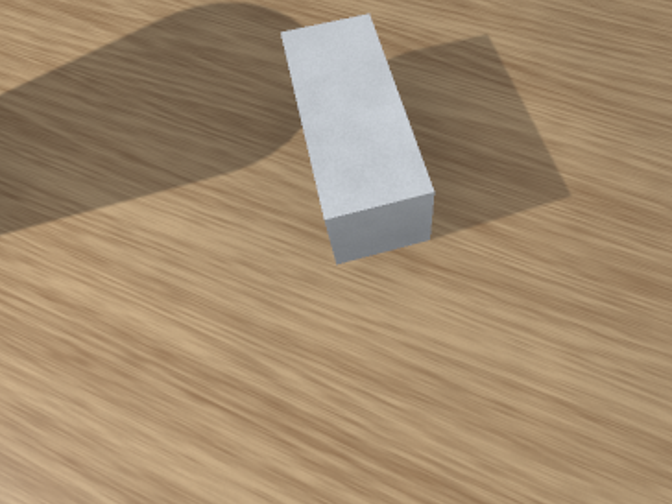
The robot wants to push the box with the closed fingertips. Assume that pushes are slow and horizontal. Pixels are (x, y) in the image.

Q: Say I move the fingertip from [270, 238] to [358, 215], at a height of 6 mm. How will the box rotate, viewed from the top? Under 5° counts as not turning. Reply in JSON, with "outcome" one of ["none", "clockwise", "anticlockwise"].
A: {"outcome": "anticlockwise"}

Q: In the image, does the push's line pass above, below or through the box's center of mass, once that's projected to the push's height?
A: Below it

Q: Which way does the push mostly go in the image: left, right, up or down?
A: right
